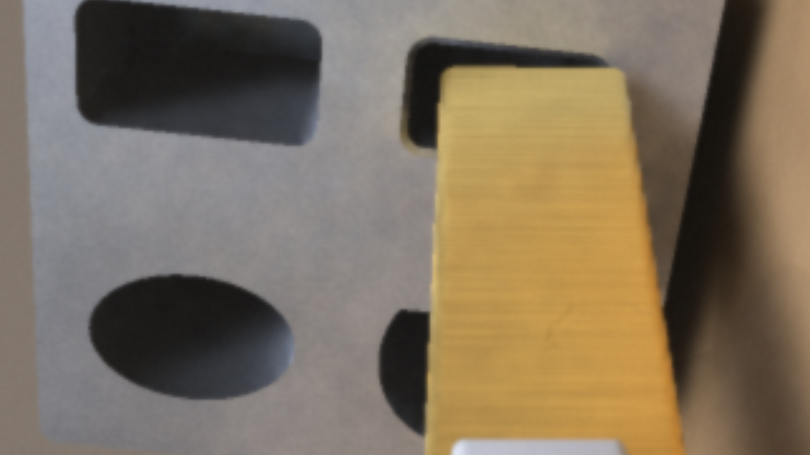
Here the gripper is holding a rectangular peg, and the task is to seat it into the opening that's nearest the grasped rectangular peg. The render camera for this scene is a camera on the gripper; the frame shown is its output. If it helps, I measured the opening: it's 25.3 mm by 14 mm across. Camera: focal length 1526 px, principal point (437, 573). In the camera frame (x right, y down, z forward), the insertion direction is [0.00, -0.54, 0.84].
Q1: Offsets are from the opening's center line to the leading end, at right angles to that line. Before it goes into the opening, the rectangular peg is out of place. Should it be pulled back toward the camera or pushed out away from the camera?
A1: Pulled back
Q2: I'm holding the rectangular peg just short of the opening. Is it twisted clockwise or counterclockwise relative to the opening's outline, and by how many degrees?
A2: Counterclockwise, 6.1 degrees.
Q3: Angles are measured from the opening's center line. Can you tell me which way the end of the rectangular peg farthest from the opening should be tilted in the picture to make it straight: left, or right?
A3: Right
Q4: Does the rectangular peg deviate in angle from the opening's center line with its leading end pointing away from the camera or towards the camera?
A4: towards
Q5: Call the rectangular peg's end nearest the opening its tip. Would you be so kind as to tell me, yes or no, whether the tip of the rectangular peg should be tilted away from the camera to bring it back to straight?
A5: Yes
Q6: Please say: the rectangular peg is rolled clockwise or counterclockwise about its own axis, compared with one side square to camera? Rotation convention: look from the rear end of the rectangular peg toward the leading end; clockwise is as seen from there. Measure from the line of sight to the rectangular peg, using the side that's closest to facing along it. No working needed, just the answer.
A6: clockwise
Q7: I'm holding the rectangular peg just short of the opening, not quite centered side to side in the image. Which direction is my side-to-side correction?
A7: Leftward.
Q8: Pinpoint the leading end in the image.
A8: (531, 113)
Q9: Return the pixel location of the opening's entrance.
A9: (505, 106)
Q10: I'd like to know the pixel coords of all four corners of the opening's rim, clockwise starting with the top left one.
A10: (415, 42), (608, 63), (591, 168), (405, 148)
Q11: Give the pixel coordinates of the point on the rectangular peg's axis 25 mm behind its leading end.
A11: (537, 209)
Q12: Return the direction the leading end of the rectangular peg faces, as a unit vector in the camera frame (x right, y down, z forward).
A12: [0.02, -0.68, 0.73]
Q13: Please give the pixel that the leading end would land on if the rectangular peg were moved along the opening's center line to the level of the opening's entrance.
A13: (531, 110)
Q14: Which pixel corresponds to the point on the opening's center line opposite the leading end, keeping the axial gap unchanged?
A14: (505, 110)
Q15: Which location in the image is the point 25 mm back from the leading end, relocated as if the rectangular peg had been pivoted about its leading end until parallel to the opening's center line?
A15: (542, 174)
